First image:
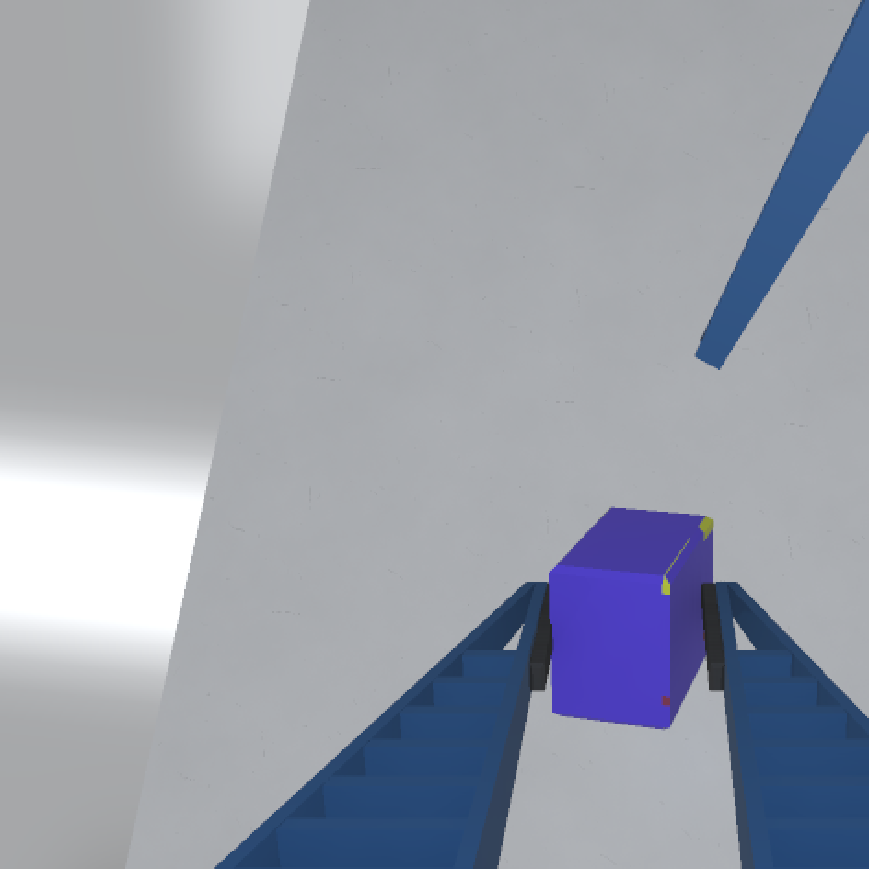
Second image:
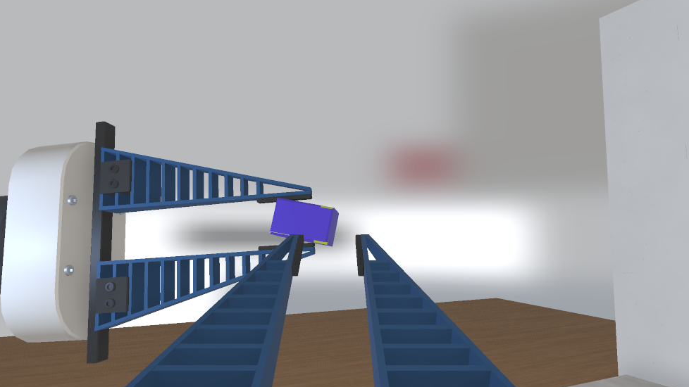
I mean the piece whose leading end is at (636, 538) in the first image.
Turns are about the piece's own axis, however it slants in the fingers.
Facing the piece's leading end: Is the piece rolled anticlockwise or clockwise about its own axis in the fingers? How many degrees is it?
15° clockwise

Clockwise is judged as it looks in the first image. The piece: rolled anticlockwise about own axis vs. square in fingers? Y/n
no

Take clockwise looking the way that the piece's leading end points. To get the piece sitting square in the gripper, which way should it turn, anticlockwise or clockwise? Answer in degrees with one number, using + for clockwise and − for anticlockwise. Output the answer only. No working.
+15
